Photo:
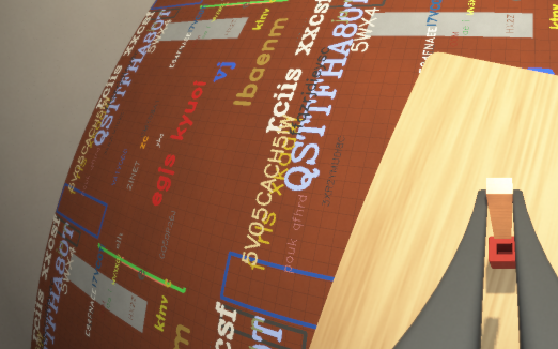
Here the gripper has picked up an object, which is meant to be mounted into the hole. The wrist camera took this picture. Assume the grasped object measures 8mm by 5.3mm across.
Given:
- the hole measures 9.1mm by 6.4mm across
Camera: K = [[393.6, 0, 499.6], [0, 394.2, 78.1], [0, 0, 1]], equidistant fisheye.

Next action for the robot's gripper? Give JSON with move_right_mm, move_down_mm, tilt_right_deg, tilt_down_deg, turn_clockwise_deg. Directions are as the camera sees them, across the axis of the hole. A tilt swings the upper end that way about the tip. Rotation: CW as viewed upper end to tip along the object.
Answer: {"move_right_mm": 0.0, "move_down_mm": -0.5, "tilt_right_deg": 0, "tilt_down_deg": 0, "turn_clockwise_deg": 0}
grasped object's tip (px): (502, 233)
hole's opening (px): (504, 248)
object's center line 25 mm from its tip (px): (501, 220)
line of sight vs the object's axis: 13 deg
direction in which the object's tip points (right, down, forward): [0.02, 0.57, 0.82]
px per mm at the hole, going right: 1.8

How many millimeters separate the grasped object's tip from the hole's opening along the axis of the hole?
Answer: Unclear from nearly end-on: about 39 to 64 mm. A look from the side would help.
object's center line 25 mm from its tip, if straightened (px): (501, 220)
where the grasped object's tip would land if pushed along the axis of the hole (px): (504, 249)
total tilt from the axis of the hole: 0 deg
